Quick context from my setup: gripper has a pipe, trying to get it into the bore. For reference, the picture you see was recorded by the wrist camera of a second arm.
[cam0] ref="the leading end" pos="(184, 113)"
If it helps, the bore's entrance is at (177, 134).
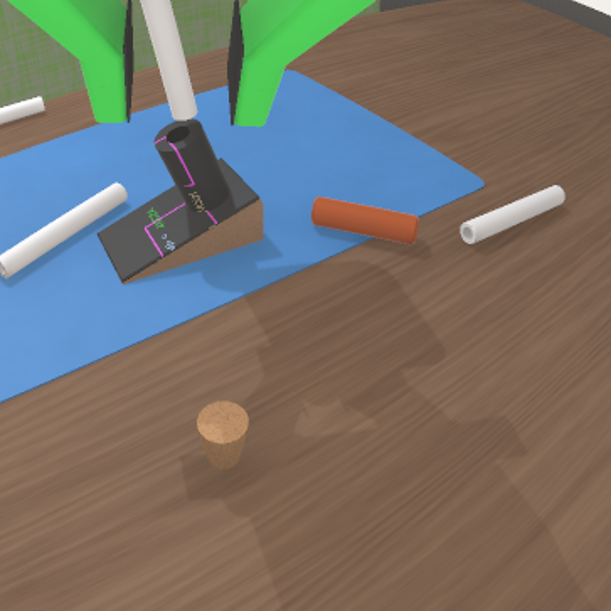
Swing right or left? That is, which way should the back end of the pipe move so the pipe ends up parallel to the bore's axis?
left
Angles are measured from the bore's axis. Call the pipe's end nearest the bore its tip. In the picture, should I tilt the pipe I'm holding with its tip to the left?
No
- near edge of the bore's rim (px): (180, 141)
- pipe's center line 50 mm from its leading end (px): (163, 29)
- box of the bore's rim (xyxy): [165, 126, 189, 143]
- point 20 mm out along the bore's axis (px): (163, 105)
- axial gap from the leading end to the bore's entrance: 7.9 mm
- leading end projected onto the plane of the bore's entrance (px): (190, 124)
